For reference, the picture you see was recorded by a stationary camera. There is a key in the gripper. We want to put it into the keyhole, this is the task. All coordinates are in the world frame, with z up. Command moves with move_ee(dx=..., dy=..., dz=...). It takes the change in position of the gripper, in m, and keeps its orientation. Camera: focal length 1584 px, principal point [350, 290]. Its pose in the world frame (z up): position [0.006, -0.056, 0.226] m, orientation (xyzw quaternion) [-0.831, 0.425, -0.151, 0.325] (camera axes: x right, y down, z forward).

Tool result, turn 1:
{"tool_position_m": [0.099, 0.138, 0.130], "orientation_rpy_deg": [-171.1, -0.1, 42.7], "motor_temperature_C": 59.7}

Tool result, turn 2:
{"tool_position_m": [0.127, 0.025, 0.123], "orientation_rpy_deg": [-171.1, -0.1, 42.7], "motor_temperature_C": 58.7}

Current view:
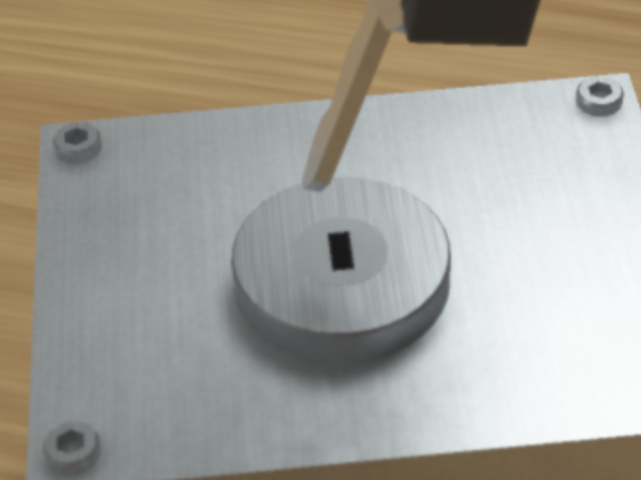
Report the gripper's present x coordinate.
0.127 m
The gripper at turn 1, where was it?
[0.099, 0.138, 0.130]
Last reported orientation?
[-171.1, -0.1, 42.7]
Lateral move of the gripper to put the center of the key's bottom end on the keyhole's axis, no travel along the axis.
move_ee(dx=0.002, dy=-0.003, dz=0.000)
